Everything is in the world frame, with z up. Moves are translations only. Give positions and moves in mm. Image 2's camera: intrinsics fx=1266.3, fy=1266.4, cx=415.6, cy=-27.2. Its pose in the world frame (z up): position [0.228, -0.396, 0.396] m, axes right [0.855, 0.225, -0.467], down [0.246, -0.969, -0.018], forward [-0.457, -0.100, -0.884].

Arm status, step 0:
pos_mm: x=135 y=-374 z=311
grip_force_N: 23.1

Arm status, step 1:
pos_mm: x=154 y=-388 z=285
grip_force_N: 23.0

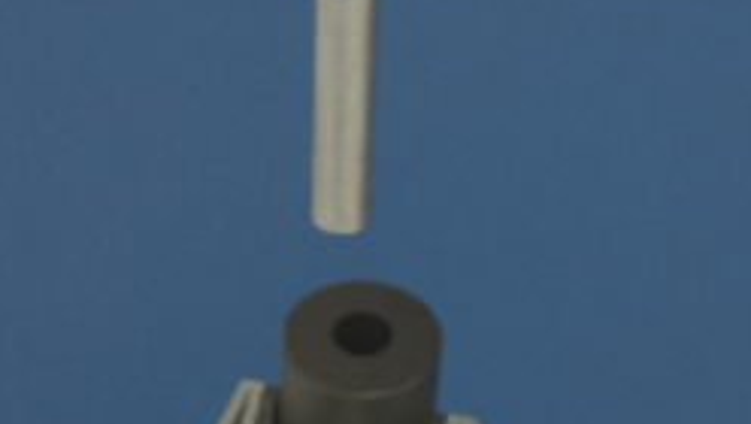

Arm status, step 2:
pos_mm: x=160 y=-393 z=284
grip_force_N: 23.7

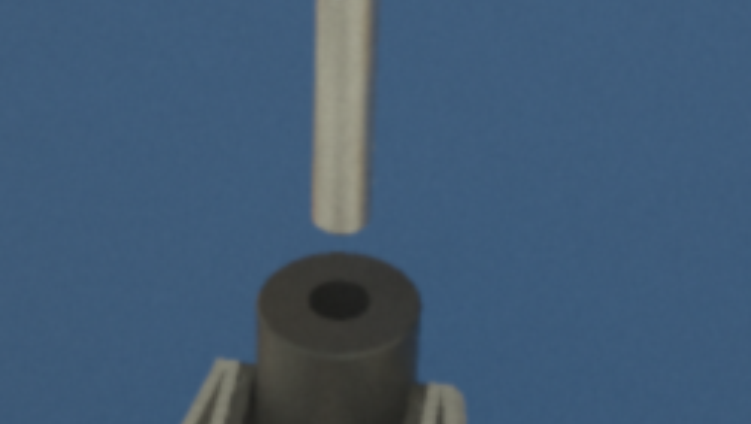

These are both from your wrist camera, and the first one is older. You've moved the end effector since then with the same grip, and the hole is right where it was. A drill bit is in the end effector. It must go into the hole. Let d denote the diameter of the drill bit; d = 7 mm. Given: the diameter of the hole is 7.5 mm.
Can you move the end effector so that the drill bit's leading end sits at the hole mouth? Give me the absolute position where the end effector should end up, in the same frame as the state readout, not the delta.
x=160 y=-404 z=280
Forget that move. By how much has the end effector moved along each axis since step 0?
x=25 y=-19 z=-27
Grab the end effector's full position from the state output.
x=160 y=-393 z=284
